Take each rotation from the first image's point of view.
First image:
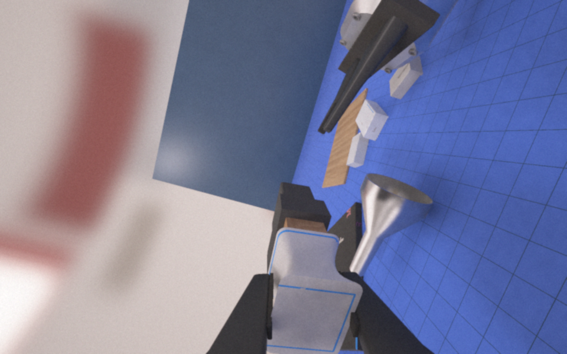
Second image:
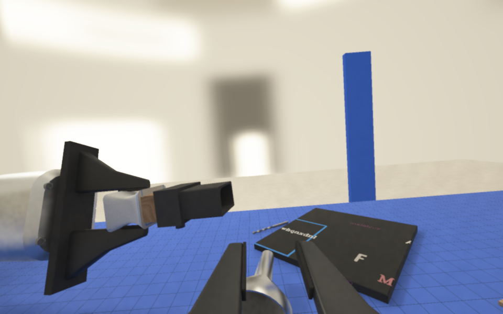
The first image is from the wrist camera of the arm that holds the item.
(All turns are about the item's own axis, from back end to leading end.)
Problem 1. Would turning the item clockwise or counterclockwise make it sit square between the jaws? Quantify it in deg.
Counterclockwise, 12.4 degrees
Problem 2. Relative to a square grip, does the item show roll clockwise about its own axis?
Yes
